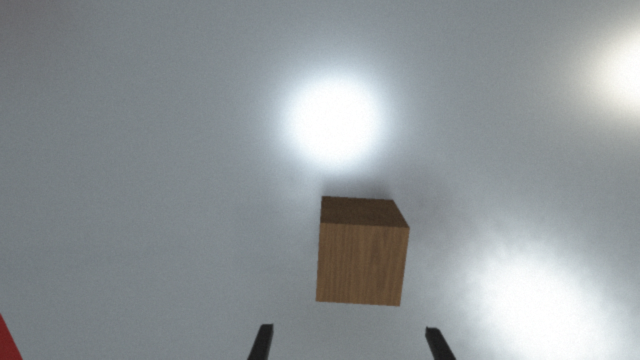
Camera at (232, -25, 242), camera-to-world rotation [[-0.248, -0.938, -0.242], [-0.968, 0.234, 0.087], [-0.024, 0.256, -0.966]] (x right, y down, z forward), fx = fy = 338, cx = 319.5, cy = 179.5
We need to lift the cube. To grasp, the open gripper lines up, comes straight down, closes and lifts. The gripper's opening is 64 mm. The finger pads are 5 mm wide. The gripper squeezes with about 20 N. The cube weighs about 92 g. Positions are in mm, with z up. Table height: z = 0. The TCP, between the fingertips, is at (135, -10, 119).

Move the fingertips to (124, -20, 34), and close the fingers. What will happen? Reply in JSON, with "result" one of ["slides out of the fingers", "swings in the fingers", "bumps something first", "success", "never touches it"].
{"result": "success"}
